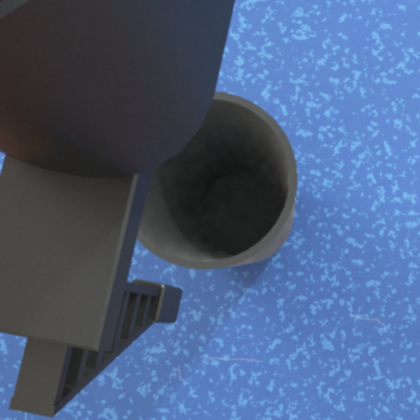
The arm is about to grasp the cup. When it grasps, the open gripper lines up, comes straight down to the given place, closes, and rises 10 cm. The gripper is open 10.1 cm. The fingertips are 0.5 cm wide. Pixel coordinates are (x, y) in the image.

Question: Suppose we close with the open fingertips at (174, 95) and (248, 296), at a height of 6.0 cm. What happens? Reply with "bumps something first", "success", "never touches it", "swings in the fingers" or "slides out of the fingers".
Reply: success
